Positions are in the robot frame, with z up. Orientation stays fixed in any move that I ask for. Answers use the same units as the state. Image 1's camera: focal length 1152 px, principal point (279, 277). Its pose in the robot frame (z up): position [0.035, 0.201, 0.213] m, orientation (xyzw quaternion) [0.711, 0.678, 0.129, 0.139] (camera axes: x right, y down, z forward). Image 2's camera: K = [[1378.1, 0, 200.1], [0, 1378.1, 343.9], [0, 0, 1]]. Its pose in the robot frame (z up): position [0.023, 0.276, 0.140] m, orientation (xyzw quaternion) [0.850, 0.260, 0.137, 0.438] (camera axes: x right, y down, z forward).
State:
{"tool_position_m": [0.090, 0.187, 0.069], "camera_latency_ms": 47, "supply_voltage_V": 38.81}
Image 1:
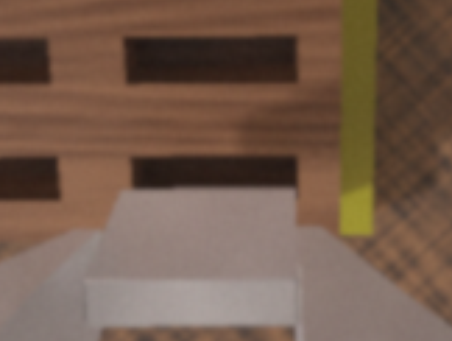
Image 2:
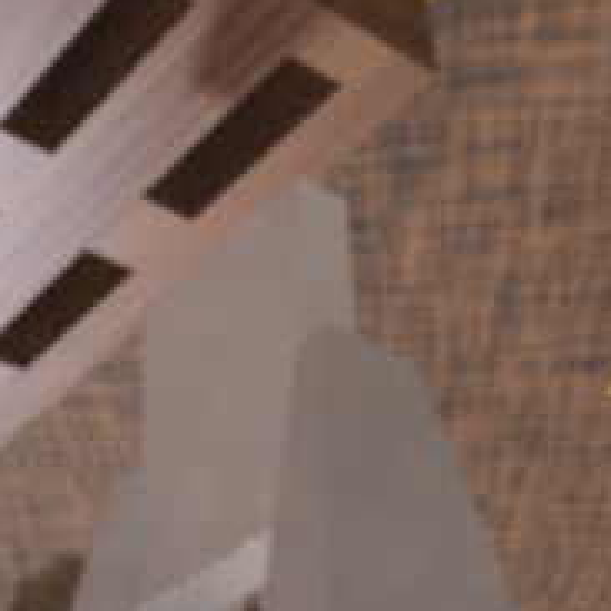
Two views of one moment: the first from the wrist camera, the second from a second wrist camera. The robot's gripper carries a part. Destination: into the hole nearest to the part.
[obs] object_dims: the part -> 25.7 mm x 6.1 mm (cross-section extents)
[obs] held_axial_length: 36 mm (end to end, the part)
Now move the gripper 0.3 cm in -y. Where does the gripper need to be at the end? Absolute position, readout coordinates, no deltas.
[0.090, 0.184, 0.069]
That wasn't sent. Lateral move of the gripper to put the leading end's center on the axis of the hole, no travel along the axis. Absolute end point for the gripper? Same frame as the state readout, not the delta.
[0.090, 0.187, 0.069]
